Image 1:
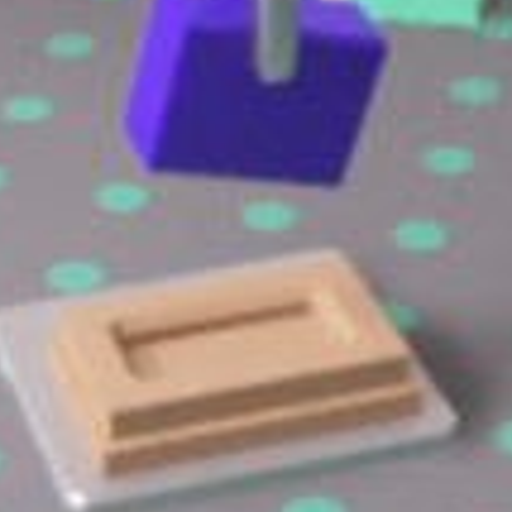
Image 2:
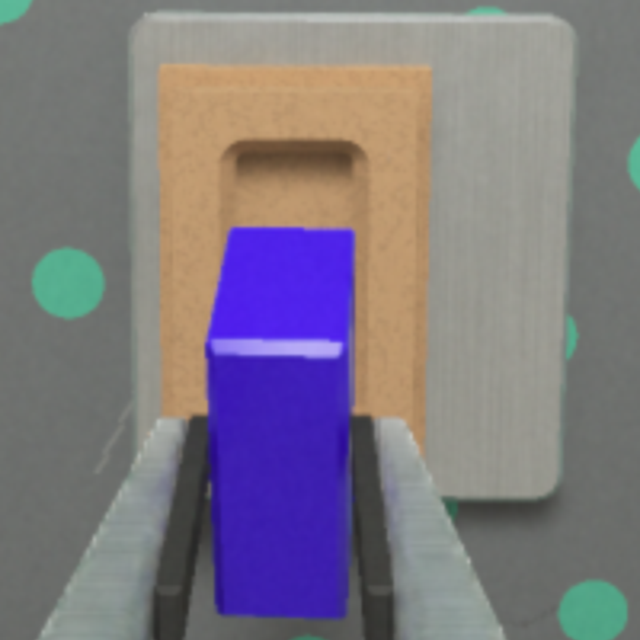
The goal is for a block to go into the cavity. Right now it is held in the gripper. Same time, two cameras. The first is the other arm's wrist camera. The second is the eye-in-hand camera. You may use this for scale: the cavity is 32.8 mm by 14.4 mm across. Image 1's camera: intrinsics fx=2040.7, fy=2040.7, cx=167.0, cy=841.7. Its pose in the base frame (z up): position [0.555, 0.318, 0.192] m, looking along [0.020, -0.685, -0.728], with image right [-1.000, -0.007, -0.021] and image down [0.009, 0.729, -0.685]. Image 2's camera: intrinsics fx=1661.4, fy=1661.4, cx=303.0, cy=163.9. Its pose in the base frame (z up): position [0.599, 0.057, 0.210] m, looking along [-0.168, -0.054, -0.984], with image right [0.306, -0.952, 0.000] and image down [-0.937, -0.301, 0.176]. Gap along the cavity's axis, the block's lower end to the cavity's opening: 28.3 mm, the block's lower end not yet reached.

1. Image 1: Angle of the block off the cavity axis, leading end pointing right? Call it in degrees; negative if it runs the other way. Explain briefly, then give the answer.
Leading end at (231, 161)
10 mm back along its center line: (250, 97)
If it were straight, that would be at (231, 96)
The difference has a component of 19.0 px right
At about 7.06 px/mm, that's 19.0 / 7.06 = 2.7 mm
Its back end leans asin(2.7 / 10) = 16° that way, so its leading end points left
So: -16
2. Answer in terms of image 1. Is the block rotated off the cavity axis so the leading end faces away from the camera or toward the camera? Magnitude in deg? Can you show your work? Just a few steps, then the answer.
If it were straight, the block would be seen about 62° from end-on
It's seen about 65° from end-on
Its back end leans 65 - 62 = 3° away from the camera, so its leading end points toward the camera
So: Toward, 3°
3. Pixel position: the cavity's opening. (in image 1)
(231, 330)
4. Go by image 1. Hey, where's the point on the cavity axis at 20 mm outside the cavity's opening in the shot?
(231, 213)
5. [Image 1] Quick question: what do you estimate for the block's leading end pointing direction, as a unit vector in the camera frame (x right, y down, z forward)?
[-0.25, 0.68, 0.69]
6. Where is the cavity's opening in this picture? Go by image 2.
(293, 288)
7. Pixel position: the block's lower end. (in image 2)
(294, 355)
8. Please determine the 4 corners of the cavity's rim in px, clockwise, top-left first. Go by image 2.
(234, 154), (354, 155), (351, 418), (234, 418)
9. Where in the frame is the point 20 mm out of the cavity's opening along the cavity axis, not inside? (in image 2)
(292, 334)
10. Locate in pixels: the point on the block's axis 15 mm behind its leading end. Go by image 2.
(284, 439)
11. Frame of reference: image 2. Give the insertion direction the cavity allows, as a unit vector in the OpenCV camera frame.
[0.00, -0.18, 0.98]
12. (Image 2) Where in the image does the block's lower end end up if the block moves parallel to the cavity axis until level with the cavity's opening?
(295, 288)
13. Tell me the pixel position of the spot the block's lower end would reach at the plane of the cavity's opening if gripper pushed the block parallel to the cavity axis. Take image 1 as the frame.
(230, 330)
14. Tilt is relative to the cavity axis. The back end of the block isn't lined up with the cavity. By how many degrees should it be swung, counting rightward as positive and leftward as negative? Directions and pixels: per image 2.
+3°
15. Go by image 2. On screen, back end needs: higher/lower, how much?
Higher, 15°
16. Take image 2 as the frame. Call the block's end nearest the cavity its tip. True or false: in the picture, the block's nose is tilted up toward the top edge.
True
